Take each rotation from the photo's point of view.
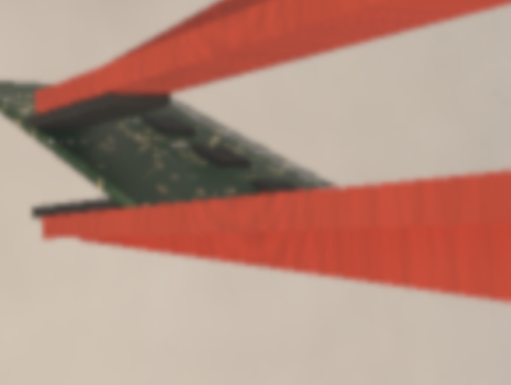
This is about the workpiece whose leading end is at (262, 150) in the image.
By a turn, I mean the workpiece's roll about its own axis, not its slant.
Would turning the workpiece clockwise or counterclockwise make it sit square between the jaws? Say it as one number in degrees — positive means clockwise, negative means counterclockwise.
-25
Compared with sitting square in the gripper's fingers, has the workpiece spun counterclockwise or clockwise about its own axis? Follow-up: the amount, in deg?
25 degrees clockwise
